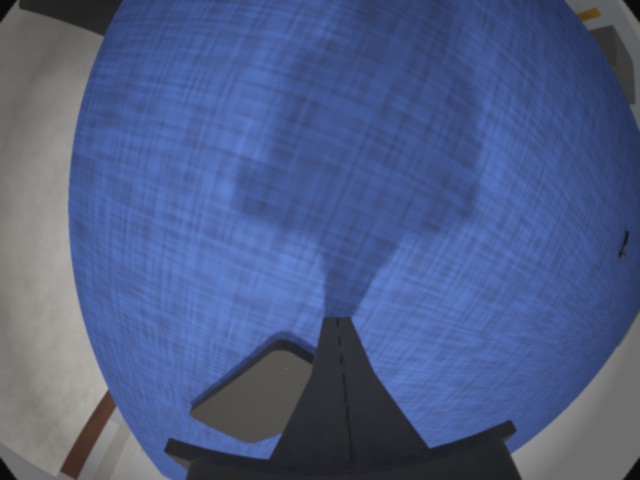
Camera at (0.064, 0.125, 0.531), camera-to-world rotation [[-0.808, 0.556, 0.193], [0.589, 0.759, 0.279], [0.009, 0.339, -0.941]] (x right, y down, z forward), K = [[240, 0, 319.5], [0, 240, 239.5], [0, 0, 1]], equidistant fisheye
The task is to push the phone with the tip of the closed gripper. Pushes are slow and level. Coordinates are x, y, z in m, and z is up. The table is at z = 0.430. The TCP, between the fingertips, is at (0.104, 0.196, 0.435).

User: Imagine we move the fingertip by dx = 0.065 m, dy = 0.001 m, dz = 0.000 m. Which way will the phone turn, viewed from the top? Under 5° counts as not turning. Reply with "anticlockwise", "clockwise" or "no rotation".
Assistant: anticlockwise

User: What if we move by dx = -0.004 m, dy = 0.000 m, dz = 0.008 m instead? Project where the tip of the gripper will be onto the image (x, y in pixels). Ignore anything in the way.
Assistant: (344, 331)

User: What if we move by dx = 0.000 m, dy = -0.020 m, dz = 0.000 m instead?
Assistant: (312, 300)

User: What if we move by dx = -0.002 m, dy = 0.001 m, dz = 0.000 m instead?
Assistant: (340, 324)
